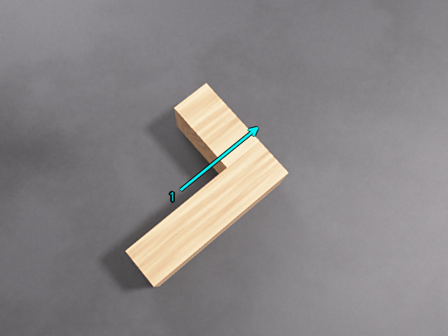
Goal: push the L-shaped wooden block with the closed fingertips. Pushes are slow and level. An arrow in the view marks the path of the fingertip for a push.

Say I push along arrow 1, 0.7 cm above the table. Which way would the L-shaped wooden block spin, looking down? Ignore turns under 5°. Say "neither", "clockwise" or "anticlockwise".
clockwise
